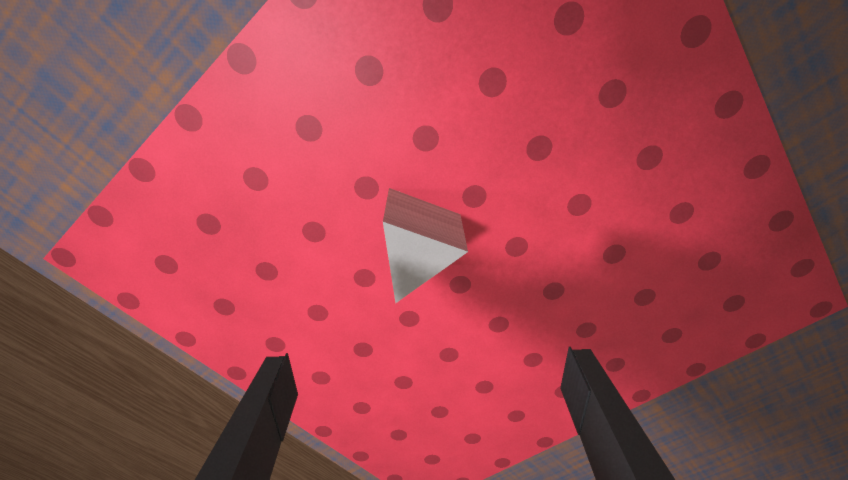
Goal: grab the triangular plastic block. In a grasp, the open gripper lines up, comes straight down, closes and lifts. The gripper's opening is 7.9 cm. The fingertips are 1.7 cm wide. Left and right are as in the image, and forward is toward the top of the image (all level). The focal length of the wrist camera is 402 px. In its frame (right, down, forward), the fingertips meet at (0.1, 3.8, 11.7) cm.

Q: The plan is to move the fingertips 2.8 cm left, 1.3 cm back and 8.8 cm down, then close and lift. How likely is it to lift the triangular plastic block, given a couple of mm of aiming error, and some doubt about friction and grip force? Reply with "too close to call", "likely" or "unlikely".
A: unlikely
